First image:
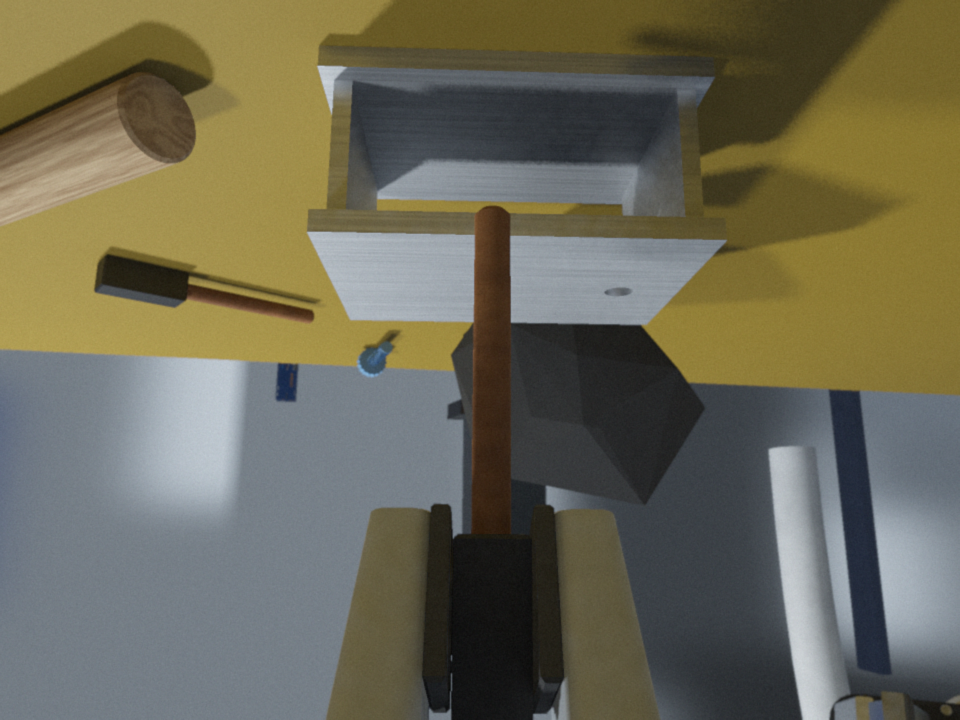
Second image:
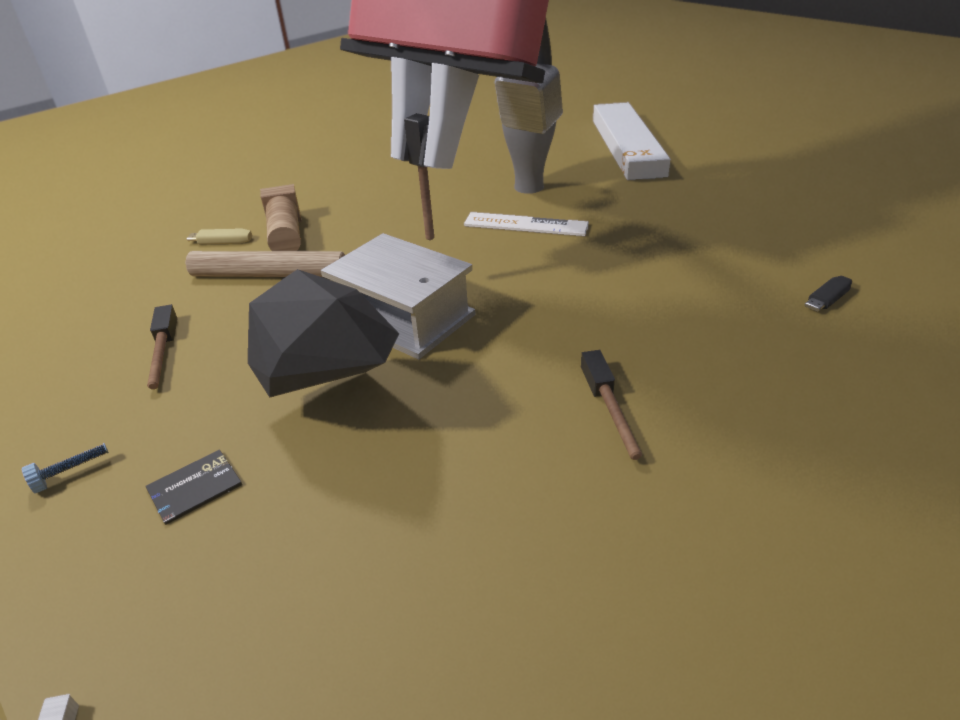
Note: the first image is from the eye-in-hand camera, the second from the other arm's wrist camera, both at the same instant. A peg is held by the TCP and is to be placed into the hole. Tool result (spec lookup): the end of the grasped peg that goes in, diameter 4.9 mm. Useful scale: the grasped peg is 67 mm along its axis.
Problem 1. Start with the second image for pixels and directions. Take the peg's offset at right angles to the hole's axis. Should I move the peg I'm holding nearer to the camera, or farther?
I should move it nearer.
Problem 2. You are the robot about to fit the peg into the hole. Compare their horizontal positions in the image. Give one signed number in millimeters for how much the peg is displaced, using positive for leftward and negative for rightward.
-5 mm
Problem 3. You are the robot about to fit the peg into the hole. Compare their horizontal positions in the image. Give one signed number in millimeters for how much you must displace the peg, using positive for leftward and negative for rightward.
+5 mm
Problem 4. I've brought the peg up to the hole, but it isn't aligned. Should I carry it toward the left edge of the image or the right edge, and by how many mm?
The left edge, 5 mm
